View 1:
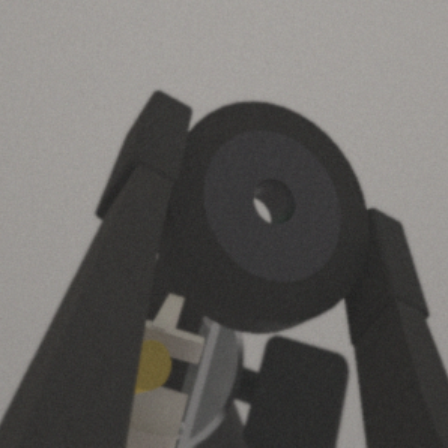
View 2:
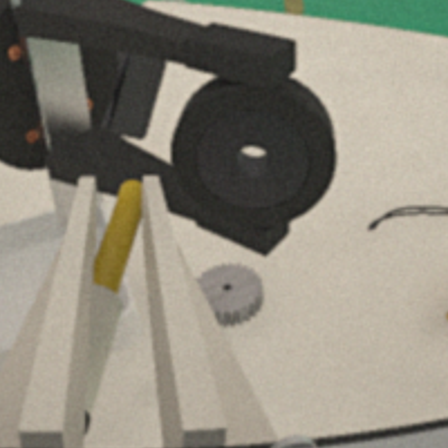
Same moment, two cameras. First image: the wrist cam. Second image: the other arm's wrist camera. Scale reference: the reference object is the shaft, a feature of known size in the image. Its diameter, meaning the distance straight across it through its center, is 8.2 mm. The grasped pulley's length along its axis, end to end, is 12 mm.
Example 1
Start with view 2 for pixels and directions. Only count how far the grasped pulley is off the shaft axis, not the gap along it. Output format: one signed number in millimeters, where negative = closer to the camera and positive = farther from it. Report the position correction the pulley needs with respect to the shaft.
17
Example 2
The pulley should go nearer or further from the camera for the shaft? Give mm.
Further, 17 mm.
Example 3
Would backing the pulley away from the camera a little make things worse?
No
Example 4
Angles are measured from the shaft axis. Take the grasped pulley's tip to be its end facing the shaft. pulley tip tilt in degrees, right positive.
-2
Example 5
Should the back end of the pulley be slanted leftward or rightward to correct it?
It should be slanted leftward.
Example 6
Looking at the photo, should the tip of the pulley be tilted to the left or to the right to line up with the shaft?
To the right.
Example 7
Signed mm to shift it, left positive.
30 mm
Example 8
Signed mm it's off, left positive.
-30 mm
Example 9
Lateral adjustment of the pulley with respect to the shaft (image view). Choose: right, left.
Left
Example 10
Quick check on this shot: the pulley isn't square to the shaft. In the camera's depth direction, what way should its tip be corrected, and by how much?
Away from the camera, 3°
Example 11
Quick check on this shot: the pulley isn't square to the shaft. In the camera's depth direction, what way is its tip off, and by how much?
Toward the camera, 3°
